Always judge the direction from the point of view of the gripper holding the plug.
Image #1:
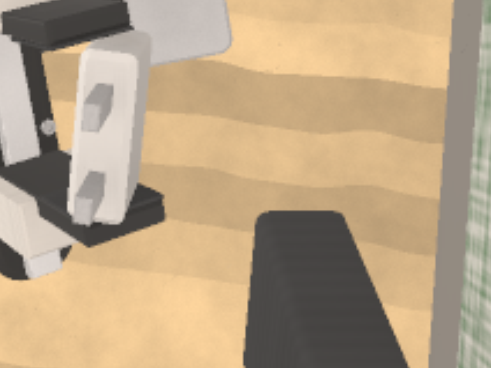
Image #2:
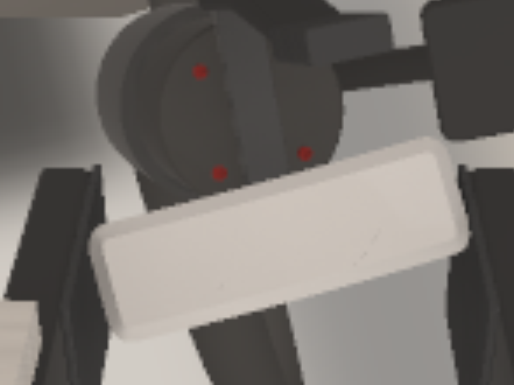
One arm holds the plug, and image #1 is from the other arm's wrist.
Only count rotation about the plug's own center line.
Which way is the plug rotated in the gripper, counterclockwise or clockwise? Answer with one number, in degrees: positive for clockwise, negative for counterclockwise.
-15
